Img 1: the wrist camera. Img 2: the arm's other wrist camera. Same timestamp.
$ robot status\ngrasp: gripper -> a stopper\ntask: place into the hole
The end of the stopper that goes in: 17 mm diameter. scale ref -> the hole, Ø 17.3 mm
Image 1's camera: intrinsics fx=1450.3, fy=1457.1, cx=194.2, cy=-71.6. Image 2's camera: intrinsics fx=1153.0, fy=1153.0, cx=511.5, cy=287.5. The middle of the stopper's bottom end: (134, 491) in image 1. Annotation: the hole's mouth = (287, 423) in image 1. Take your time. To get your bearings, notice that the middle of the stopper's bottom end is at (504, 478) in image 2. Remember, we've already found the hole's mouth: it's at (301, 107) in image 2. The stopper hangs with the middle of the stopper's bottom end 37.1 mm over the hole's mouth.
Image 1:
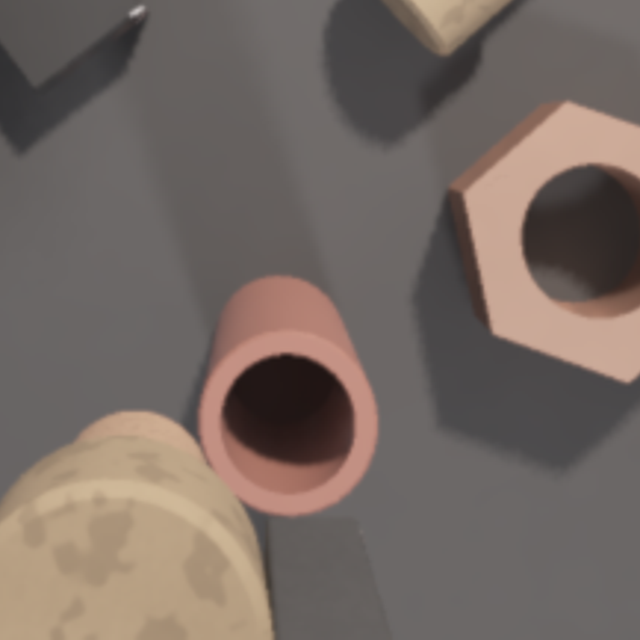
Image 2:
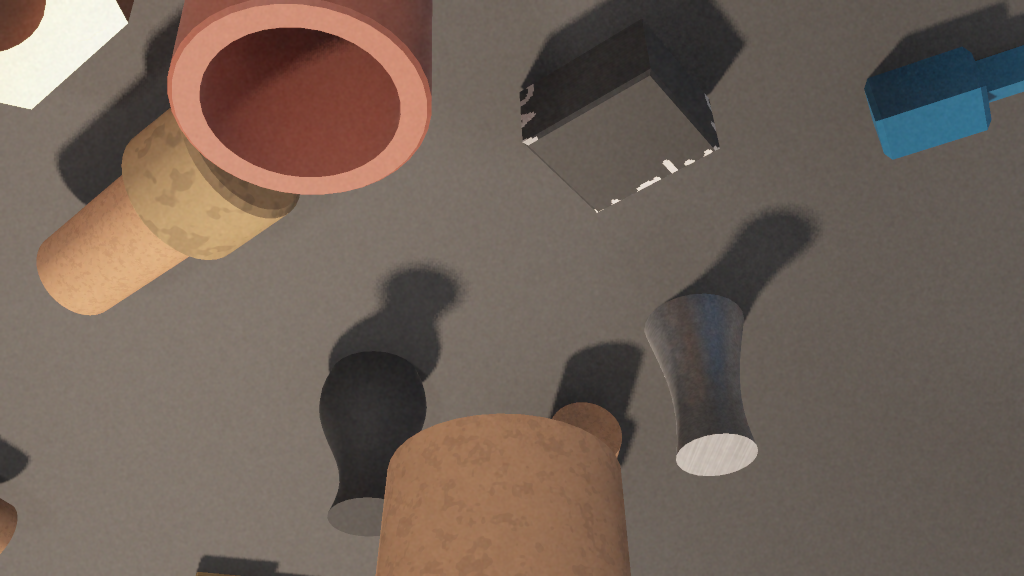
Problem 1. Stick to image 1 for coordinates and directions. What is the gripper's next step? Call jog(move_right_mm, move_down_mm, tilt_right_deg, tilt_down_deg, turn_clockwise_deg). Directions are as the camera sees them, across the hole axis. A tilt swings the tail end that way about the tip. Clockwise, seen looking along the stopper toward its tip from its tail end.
jog(16.4, 0.5, -2, -1, 0)
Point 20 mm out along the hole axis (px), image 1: (291, 459)
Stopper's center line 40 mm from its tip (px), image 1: (112, 630)
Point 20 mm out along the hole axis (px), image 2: (281, 284)
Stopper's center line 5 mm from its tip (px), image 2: (503, 545)
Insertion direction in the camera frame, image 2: [-0.04, -0.77, 0.63]
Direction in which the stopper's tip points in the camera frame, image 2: [0.00, -0.77, 0.64]
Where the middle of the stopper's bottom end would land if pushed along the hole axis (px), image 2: (489, 107)
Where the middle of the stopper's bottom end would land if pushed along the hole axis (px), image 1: (158, 418)
